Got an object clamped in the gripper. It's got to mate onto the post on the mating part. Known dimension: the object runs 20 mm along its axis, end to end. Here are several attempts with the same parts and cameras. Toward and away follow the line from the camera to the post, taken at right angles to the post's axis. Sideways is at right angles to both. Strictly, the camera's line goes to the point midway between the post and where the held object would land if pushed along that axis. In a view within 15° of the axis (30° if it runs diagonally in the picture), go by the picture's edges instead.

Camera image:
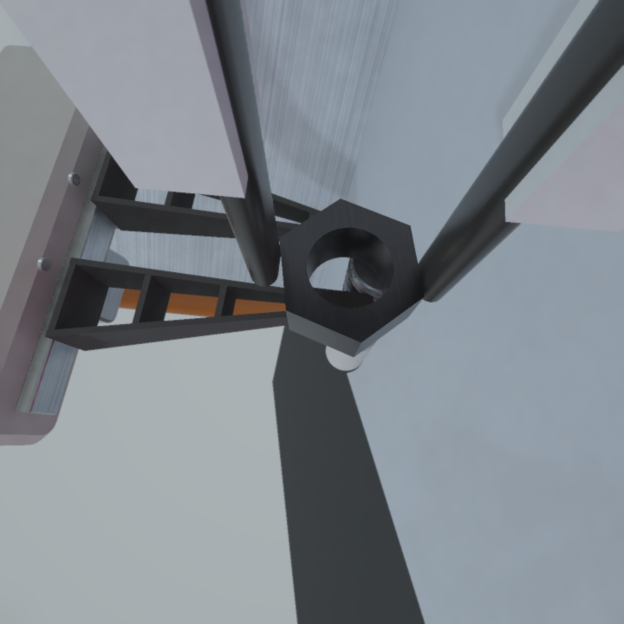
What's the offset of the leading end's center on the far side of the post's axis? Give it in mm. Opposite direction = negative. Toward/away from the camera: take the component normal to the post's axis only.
-15.9
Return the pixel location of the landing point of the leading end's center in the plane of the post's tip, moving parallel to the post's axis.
(344, 292)

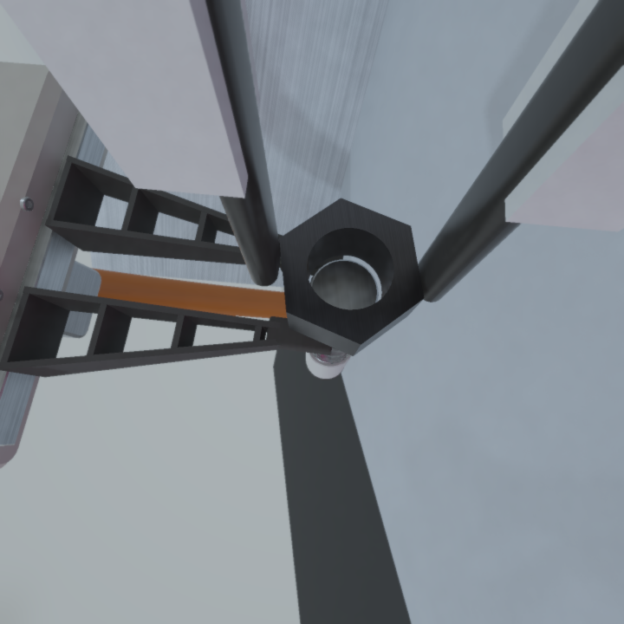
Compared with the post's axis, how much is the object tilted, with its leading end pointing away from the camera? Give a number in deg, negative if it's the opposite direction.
0
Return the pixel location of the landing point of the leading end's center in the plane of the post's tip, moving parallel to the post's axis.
(344, 291)

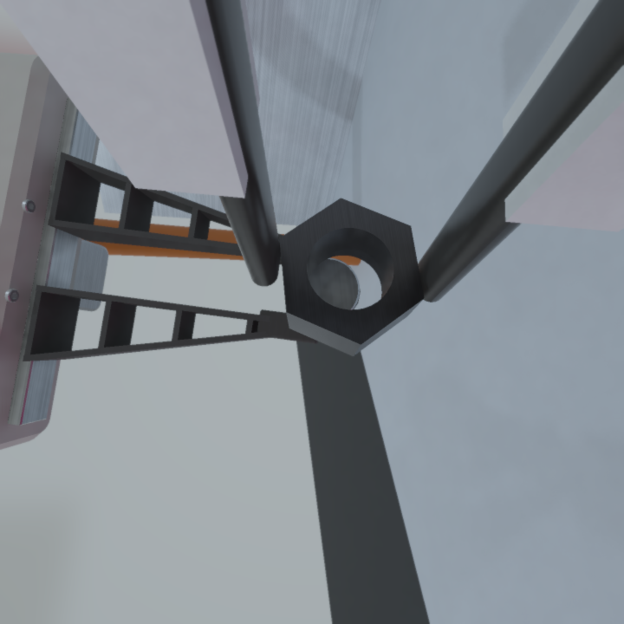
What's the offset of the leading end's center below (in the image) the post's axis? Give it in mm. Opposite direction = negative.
1.7
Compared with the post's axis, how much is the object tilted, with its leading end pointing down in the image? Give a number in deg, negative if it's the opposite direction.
10
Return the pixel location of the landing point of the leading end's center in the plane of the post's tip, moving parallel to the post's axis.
(343, 294)

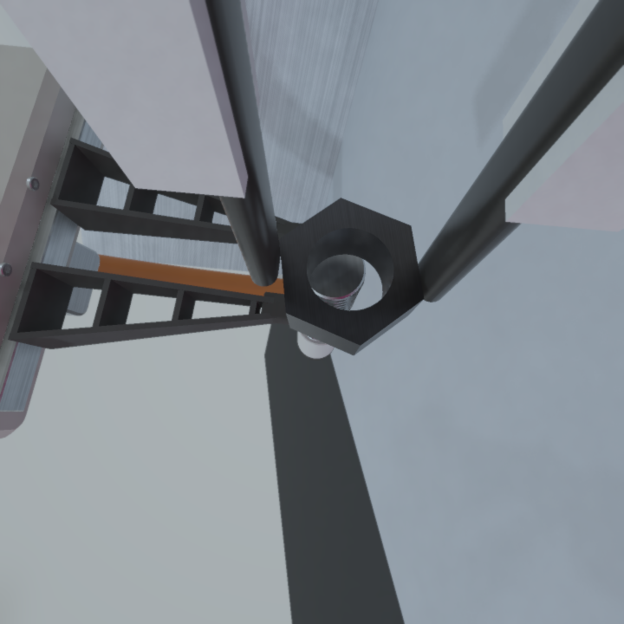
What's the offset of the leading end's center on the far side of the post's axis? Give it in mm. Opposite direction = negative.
-9.4
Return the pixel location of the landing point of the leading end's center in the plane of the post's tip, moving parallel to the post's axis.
(342, 296)
